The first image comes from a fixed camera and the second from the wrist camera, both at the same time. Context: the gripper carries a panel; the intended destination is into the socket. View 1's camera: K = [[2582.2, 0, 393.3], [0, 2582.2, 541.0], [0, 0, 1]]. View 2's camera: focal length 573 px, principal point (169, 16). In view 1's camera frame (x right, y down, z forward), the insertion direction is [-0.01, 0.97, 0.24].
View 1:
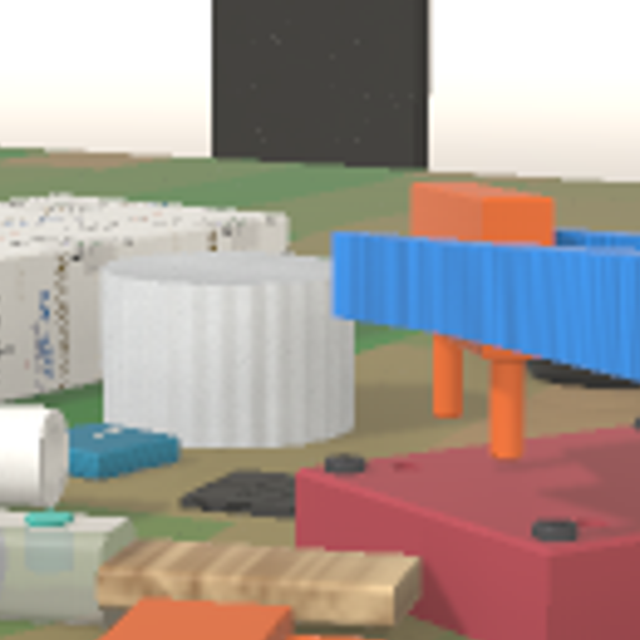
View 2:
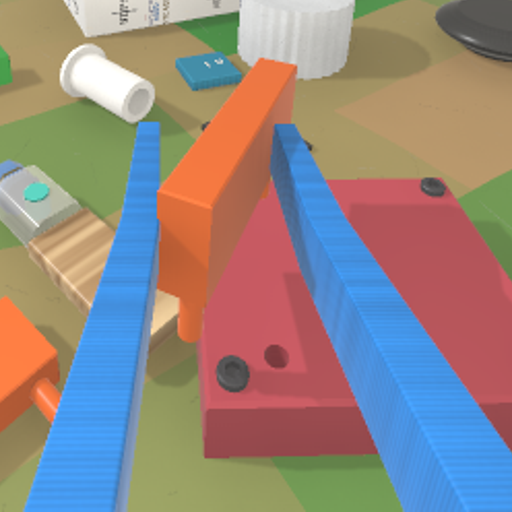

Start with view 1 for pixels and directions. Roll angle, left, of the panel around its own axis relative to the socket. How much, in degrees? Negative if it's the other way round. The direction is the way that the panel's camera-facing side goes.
26

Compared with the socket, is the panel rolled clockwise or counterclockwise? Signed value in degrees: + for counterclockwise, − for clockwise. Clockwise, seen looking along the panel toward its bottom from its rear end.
-26

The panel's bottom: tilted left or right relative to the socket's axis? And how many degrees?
right, 1 degree

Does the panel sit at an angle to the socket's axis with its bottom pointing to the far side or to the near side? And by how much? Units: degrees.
near side, 4 degrees

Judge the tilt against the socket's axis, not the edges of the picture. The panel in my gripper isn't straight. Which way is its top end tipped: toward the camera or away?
Away from the camera.

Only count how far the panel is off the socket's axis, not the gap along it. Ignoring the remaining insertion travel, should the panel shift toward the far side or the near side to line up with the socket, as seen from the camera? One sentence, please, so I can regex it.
It should shift toward the far side.

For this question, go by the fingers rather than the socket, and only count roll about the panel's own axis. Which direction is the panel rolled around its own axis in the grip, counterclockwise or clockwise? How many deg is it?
clockwise, 26 degrees
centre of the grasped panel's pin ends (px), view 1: (475, 437)
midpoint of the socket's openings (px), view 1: (494, 493)
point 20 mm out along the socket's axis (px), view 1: (497, 357)
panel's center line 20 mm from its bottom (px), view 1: (476, 294)
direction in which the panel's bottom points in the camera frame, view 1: [0.00, 0.98, 0.17]
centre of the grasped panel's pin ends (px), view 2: (229, 253)
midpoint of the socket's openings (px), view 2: (258, 266)
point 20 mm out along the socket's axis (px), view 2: (264, 199)
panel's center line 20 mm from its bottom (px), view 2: (236, 177)
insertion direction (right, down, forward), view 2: [0.00, 0.91, 0.41]
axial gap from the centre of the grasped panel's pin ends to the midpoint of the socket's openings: 10.2 mm
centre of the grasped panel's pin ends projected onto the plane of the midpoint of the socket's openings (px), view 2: (227, 287)
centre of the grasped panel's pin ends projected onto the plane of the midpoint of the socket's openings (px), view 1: (474, 507)

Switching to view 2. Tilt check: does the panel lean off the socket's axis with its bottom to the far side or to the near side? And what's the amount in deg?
near side, 4 degrees

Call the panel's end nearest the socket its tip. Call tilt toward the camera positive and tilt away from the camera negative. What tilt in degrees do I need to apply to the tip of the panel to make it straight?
-4°

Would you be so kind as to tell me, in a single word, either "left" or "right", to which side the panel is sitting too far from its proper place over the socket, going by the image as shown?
left
